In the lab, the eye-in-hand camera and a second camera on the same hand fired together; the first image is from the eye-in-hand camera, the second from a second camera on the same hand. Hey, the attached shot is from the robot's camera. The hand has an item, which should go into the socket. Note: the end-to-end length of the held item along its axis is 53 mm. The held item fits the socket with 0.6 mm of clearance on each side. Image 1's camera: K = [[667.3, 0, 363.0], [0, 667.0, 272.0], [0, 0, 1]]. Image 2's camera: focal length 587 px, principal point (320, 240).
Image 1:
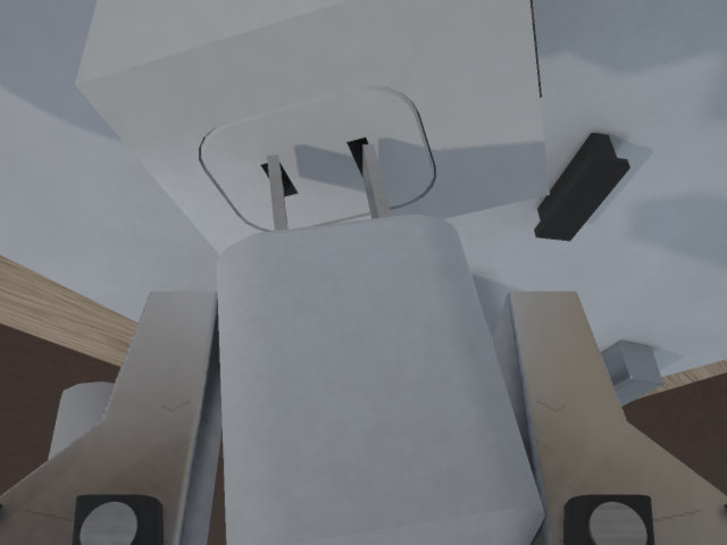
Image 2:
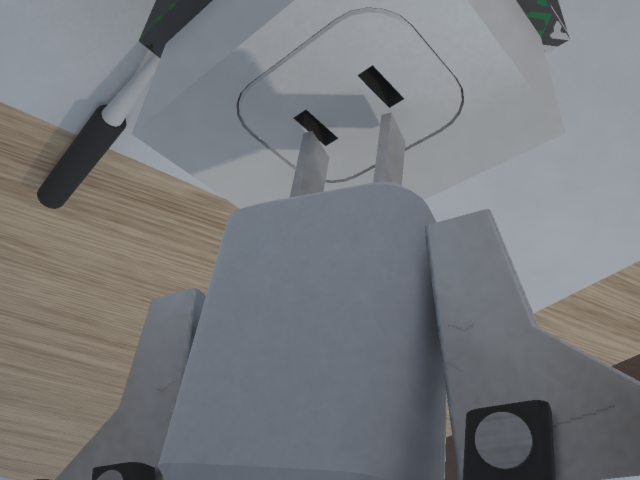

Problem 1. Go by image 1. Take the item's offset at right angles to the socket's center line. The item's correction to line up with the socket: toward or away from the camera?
Away
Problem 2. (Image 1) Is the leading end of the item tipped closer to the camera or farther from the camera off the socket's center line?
farther
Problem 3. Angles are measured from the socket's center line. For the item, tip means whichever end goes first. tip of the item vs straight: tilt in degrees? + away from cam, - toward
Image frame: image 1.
+2°
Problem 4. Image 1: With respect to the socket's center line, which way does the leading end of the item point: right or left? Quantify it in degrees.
left, 5°
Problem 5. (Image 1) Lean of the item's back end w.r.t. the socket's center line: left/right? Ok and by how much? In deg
right, 5°
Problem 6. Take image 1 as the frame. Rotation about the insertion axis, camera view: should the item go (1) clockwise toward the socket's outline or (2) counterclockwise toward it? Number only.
2
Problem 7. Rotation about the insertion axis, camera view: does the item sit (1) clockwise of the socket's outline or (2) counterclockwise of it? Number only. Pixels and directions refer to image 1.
1
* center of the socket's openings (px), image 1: (321, 168)
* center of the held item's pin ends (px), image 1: (321, 164)
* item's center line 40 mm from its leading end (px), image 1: (368, 444)
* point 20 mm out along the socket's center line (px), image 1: (325, 287)
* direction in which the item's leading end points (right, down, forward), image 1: [-0.15, -0.80, 0.57]
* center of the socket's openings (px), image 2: (347, 108)
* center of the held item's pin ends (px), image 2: (354, 135)
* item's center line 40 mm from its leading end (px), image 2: (315, 390)
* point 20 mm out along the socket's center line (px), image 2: (340, 211)
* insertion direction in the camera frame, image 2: [0.07, -0.80, 0.60]
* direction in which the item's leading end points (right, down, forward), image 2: [0.14, -0.83, 0.54]
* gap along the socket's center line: 2 mm
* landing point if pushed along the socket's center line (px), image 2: (354, 124)
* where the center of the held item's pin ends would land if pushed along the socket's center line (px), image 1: (321, 152)
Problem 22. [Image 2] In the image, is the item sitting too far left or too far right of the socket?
Right
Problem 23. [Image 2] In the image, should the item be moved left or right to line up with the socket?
Left
